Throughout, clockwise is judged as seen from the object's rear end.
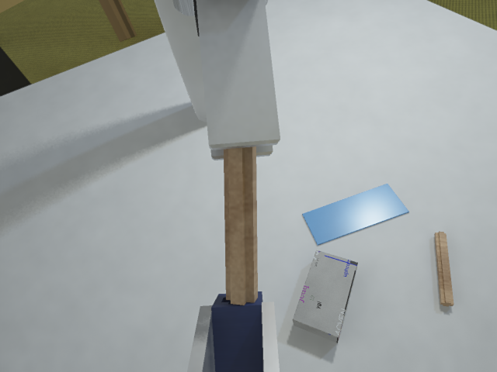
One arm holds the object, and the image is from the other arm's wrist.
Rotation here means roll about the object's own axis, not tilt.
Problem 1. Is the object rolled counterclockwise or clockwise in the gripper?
clockwise
